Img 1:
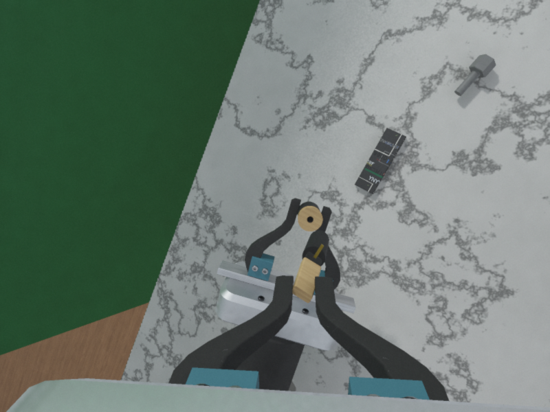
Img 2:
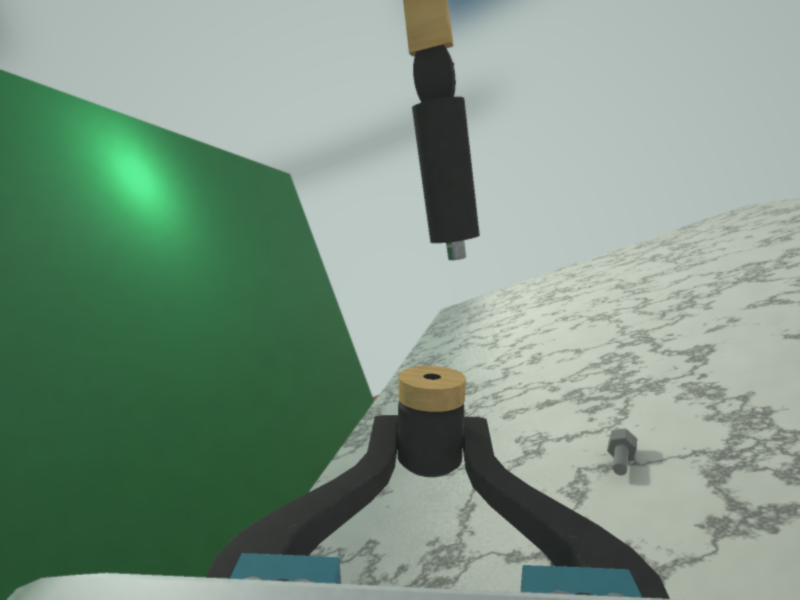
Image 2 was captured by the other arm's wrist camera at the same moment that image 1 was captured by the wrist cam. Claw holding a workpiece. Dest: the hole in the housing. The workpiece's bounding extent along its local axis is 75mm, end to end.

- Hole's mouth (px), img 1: (310, 219)
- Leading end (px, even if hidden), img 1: (319, 237)
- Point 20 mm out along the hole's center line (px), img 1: (311, 227)
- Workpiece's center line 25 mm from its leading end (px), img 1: (315, 251)
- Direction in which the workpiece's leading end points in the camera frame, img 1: [0.23, -0.20, 0.95]
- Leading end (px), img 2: (457, 258)
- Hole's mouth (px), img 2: (432, 376)
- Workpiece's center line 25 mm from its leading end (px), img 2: (443, 148)
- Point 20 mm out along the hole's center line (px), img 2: (434, 298)
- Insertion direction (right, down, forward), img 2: [-0.02, 0.98, 0.20]
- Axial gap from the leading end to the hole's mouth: 30.2 mm
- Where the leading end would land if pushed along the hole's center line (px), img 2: (452, 380)
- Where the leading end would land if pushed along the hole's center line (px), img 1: (316, 224)

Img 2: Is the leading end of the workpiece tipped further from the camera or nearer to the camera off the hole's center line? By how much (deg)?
Further, 3°

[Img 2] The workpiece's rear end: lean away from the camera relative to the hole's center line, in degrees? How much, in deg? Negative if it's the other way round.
-3

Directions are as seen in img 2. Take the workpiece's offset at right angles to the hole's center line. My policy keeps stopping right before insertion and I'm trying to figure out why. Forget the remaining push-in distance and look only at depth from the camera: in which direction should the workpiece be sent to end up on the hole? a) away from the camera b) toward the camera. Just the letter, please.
a

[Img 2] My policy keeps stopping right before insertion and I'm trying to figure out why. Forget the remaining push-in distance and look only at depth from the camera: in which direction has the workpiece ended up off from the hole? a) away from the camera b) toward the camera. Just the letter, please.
b

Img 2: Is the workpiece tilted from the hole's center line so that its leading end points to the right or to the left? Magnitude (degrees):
Right, 9°

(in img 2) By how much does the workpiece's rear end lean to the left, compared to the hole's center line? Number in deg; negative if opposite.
9

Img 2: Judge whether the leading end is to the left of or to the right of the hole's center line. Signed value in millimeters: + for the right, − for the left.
5.0

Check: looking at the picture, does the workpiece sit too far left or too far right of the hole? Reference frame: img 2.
Too far right
